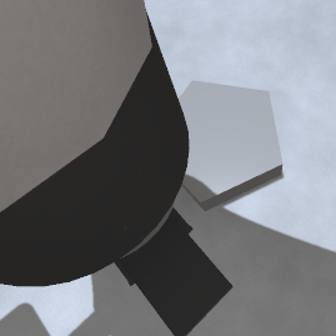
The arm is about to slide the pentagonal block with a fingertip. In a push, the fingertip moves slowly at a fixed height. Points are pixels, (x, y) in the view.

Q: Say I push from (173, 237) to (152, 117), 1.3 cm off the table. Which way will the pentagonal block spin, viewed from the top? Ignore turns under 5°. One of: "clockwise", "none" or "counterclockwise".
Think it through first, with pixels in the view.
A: In the view, it goes mostly up.
The center of mass is at (219, 139).
The push's line passes left of the center of mass.
Pushing up, left of the center of mass, turns it clockwise.
Answer: clockwise
